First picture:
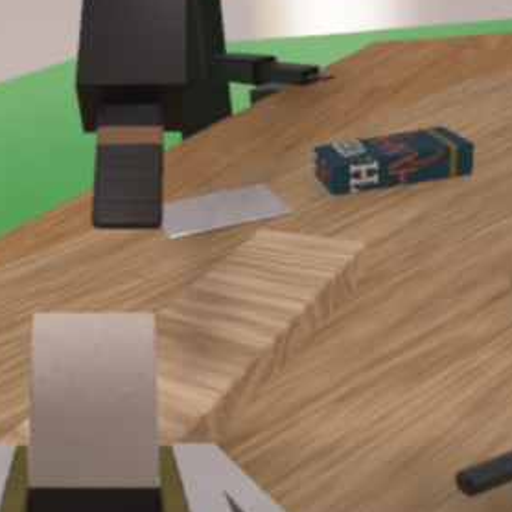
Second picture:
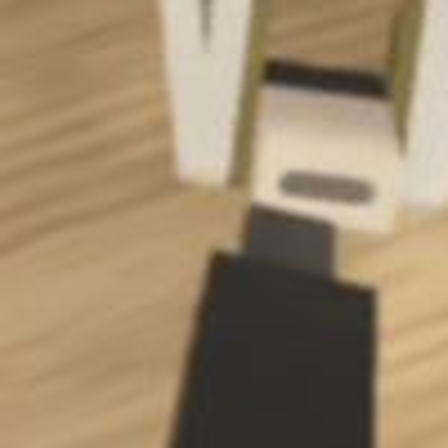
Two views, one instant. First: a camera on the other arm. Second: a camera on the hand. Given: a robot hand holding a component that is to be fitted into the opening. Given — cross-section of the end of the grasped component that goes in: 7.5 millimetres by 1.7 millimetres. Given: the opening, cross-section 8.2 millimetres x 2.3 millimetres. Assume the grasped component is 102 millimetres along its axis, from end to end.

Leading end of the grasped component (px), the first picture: (126, 225)
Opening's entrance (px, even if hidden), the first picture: (93, 319)
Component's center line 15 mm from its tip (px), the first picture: (131, 108)
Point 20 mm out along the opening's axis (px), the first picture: (93, 142)
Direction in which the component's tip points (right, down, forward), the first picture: [-0.06, 0.91, -0.41]
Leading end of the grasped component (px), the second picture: (291, 220)
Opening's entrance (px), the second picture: (327, 190)
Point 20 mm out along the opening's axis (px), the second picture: (338, 292)
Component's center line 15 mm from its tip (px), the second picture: (279, 321)
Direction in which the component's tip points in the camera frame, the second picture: [0.11, -0.63, 0.77]
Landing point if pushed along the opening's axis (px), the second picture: (288, 174)
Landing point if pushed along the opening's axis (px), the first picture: (127, 317)
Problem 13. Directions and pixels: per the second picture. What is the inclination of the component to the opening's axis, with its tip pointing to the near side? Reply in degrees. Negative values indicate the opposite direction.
+5
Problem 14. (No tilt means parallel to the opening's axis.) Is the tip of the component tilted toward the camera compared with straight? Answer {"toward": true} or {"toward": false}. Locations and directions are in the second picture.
{"toward": true}
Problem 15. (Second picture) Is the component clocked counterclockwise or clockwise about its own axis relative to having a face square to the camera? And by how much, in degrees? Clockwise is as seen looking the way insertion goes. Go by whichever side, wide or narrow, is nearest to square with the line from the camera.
Clockwise, 9°
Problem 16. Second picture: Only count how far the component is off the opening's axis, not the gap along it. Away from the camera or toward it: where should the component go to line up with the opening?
Away from it
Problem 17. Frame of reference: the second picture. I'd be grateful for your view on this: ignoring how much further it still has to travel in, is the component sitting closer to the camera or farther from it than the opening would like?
closer
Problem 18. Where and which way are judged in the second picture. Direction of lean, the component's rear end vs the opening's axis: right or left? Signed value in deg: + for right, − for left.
-5
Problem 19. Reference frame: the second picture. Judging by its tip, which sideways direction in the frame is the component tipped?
Right
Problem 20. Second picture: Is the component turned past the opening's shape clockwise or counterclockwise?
clockwise
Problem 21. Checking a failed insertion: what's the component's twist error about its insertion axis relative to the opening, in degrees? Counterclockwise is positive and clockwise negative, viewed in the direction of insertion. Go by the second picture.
-5°
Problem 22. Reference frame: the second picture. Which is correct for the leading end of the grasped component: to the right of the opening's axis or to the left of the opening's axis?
Left
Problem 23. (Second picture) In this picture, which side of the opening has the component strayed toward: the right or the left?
It has strayed toward the left.
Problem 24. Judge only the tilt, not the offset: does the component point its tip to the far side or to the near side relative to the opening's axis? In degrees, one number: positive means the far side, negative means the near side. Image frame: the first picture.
-6
